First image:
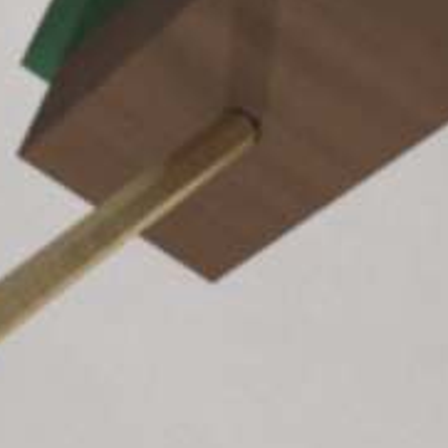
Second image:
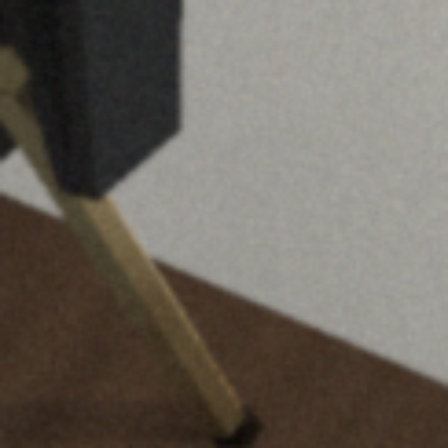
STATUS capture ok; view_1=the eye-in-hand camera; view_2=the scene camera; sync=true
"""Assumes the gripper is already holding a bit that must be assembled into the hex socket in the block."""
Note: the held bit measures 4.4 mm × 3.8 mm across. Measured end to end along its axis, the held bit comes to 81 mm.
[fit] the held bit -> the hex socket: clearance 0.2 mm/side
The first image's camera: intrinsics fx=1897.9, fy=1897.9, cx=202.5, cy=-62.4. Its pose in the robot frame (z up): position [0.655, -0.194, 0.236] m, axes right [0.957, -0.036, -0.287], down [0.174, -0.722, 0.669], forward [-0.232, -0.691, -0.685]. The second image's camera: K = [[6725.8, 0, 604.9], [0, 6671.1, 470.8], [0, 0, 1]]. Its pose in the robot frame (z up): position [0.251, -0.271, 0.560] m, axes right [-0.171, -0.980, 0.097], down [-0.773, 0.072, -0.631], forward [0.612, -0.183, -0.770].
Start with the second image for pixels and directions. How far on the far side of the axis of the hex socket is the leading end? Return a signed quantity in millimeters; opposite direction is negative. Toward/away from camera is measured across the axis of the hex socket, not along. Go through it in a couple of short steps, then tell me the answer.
The second image: leading end at (220, 416), hex socket at (231, 426)
The first image: leading end at (239, 127), hex socket at (238, 126)
Let g be the gap along the axis, d the offset away from the second image's camera, and s the offset to the right in the second image
s ≈ -1.0 mm
In the second image it looks 0.8 mm out along the axis: 0.64 g + 0.77 d = 0.8
In the first image it looks 0.2 mm across the axis (right is positive): 1.0 d + 0.05 s = 0.2
Solving: g = 0.9 mm, d = 0.2 mm
Answer: 0.2
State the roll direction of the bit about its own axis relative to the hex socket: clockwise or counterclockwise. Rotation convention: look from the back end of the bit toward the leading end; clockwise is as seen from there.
clockwise
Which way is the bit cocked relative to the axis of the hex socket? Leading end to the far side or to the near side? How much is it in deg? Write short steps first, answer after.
Leading end at (220, 416)
50 mm back along its center line: (92, 214)
If it were straight, that would be at (253, 24)
The difference has a component of 163.9 px to the near side
At about 9.19 px/mm, that's 163.9 / 9.19 = 17.8 mm
Its back end leans asin(17.8 / 50) = 21° that way, so its leading end points to the far side
Answer: far side, 21 degrees
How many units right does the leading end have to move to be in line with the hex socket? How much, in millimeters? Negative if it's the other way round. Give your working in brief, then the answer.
Leading end at (220, 416), hex socket at (231, 426)
Gap along the axis ≈ 1.0 mm
Pushed straight in, it lands at (219, 423)
Its miss has a component of 11.6 px left
Scale that way ≈ 11.59 px/mm
Offset = 11.6 / 11.59 = 1.0 mm
Answer: 1.0
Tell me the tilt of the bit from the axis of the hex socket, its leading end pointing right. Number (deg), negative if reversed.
13
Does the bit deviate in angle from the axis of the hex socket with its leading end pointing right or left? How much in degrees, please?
right, 13 degrees
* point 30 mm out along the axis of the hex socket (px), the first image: (151, 360)
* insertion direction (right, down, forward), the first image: [0.29, -0.67, 0.69]
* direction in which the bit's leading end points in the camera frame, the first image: [0.56, -0.34, 0.75]
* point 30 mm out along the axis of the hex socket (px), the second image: (250, 198)
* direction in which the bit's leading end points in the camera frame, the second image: [0.15, 0.32, 0.94]
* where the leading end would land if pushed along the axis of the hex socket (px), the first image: (242, 120)
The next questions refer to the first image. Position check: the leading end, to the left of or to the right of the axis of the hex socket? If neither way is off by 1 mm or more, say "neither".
neither
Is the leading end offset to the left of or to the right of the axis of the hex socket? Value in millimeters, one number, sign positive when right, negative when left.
0.2
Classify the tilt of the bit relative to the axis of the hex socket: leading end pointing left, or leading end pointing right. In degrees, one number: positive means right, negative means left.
22
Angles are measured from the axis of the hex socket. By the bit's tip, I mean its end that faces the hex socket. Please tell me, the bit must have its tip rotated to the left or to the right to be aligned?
To the left.
